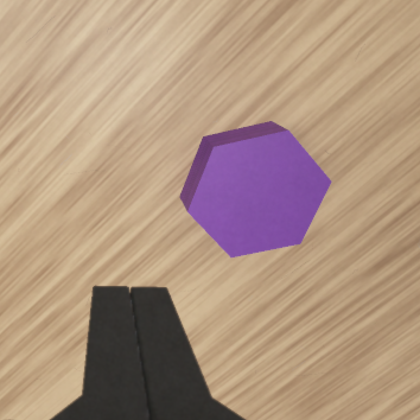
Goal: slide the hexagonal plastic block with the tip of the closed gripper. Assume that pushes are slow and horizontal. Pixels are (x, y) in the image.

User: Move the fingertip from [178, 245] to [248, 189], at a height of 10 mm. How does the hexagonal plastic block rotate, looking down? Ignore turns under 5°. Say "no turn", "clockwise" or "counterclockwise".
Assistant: no turn
